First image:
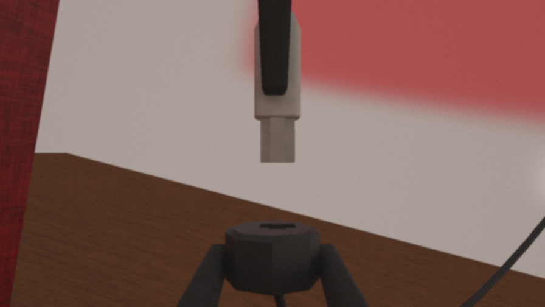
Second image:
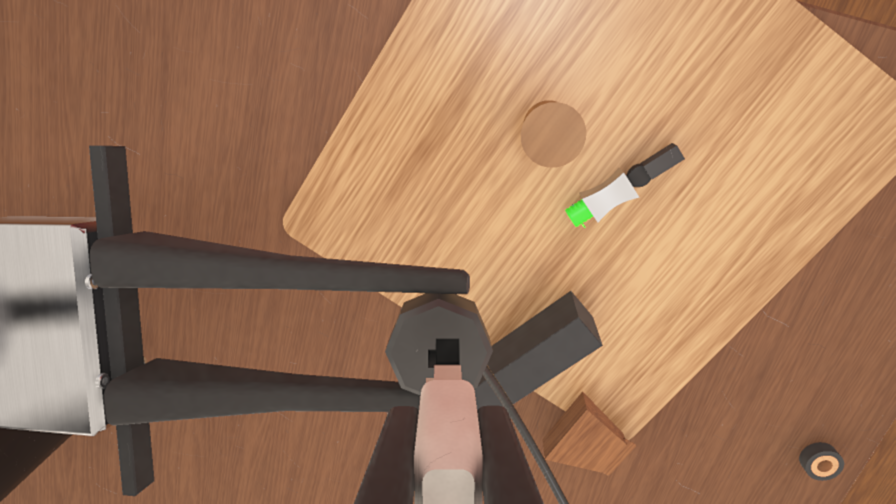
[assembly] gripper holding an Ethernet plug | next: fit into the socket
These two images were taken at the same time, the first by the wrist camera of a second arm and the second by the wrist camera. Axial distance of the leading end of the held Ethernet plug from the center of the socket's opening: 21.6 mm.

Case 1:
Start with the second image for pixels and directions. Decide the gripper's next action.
It's lined up and straight, so guide it straight in.
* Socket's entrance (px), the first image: [277, 225]
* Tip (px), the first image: [277, 162]
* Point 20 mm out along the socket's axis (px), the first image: [277, 167]
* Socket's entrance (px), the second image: [447, 358]
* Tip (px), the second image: [447, 386]
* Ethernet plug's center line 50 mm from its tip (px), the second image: [448, 497]
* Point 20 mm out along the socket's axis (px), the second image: [447, 384]
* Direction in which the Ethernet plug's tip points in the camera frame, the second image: [0.00, -0.15, 0.99]
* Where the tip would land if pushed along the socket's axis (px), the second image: [447, 358]
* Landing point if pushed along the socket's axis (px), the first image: [277, 225]
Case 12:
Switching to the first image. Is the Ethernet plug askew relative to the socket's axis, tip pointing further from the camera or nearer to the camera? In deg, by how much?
0°
